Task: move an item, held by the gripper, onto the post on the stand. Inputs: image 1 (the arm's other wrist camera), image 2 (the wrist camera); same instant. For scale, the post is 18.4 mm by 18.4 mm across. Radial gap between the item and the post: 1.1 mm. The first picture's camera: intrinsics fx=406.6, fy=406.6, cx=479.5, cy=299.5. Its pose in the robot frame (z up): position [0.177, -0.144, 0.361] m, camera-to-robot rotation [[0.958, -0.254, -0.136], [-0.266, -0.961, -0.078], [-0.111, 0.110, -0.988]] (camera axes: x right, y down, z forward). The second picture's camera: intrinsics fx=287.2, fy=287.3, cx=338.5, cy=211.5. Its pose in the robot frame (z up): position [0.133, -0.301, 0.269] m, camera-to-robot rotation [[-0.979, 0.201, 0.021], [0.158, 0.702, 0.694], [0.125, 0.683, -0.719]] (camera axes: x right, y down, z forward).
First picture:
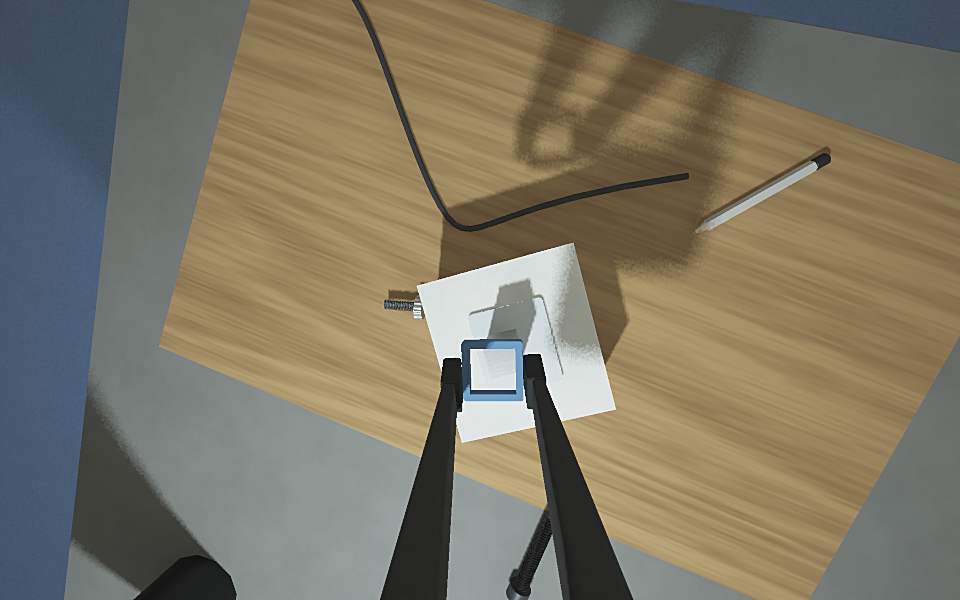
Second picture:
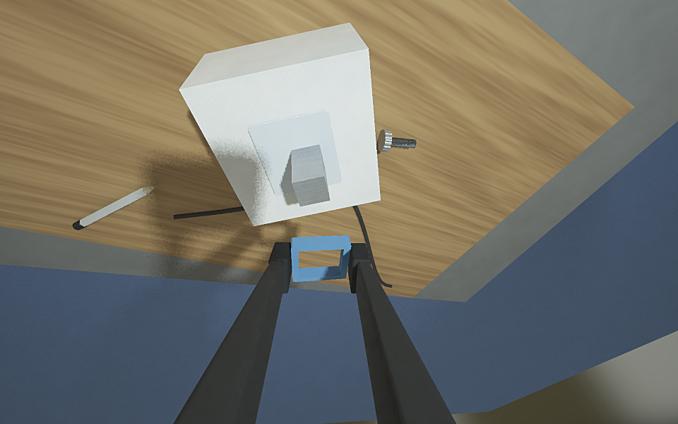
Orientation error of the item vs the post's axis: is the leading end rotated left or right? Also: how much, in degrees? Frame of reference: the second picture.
0°
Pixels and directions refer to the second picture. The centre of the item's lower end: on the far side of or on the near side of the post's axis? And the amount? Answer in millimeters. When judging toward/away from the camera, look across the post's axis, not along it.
6.7 mm to the far side
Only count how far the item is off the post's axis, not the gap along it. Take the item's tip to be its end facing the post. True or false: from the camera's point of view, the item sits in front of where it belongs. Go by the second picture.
False
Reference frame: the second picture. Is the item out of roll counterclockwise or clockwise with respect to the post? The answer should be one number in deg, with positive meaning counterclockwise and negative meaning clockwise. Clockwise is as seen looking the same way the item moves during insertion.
-14
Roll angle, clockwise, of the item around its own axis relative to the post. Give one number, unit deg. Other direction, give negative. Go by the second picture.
14
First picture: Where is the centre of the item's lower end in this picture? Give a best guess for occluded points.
x=493, y=368
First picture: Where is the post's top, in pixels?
x=502, y=359
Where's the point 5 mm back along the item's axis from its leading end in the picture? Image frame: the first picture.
x=492, y=371
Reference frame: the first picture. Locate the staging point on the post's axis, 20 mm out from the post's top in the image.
x=500, y=369
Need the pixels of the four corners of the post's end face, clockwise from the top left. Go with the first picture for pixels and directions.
x=482, y=347, x=514, y=339, x=522, y=371, x=490, y=379
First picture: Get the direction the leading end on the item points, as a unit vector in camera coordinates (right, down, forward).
[0.11, -0.11, 0.99]
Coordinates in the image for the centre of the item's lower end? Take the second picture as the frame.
x=319, y=254
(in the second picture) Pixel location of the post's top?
x=311, y=192
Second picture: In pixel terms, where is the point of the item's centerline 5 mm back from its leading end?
x=320, y=262
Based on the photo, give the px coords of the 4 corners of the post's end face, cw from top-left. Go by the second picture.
x=291, y=182, x=324, y=176, x=330, y=200, x=300, y=206
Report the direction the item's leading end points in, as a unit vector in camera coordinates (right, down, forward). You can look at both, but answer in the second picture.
[-0.12, -0.68, 0.72]
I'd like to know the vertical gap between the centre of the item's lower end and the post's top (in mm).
40.2
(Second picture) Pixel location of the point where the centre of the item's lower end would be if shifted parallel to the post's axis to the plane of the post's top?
x=314, y=200
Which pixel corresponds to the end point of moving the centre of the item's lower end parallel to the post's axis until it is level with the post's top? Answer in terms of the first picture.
x=499, y=348
